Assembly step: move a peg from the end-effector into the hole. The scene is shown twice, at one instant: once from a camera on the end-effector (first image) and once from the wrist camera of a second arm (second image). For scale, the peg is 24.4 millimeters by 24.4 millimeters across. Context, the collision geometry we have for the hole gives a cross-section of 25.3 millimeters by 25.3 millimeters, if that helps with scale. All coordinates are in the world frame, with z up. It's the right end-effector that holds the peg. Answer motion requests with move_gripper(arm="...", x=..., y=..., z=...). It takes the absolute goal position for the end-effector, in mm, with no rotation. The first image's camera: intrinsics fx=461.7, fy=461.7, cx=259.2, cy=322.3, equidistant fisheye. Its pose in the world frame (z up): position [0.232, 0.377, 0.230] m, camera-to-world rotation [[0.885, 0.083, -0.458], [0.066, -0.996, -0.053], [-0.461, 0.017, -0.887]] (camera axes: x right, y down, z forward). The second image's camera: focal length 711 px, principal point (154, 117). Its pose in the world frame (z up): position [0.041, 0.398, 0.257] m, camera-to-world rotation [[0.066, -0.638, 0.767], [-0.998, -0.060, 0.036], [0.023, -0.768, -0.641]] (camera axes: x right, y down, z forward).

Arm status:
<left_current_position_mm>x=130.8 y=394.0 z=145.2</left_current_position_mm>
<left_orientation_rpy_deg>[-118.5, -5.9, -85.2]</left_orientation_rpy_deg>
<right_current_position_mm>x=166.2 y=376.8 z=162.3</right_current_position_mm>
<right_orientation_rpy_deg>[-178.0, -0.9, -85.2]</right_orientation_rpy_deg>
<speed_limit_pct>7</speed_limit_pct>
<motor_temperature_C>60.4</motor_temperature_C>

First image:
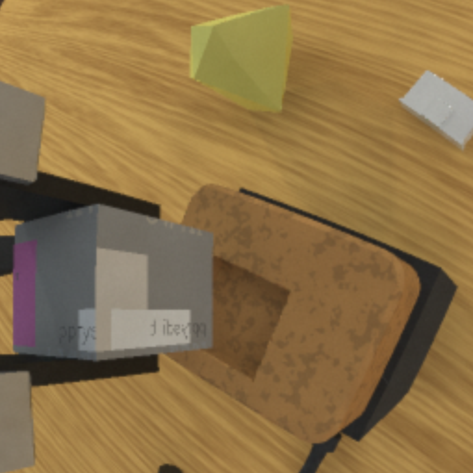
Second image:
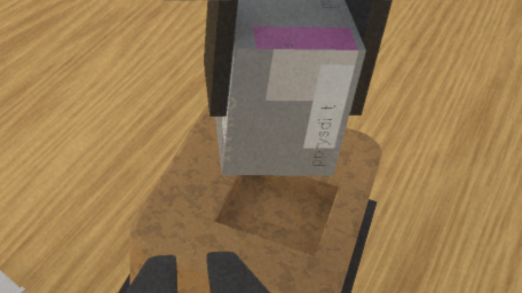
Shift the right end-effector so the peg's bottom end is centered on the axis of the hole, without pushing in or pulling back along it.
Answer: move_gripper(arm="right", x=169.1, y=371.4, z=162.3)
